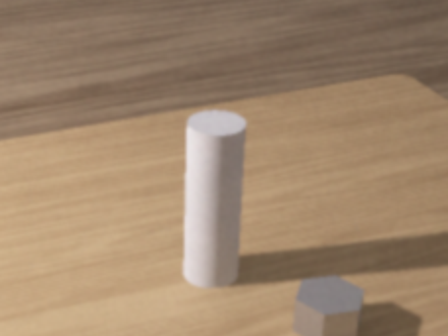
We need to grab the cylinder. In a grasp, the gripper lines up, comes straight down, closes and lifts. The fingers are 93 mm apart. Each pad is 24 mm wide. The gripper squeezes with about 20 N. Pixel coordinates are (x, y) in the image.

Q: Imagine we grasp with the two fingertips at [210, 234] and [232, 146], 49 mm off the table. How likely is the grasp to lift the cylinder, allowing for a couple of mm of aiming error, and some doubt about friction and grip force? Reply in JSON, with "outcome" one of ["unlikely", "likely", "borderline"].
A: {"outcome": "likely"}
